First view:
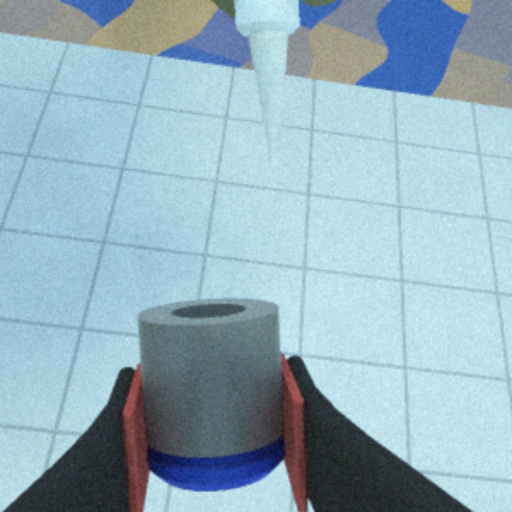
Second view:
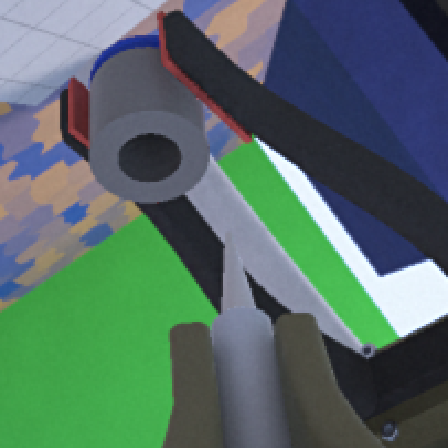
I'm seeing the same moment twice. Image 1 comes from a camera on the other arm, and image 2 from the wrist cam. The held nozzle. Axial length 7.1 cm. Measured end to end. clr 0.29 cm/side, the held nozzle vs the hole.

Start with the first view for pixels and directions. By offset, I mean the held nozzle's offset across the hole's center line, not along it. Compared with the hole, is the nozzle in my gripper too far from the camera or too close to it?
It's too close to the camera.
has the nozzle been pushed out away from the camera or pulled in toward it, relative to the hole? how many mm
pulled in toward the camera, 5.1 mm
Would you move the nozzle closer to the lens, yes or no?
No
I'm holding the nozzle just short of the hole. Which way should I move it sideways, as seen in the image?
Left.
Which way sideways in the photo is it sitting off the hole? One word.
right
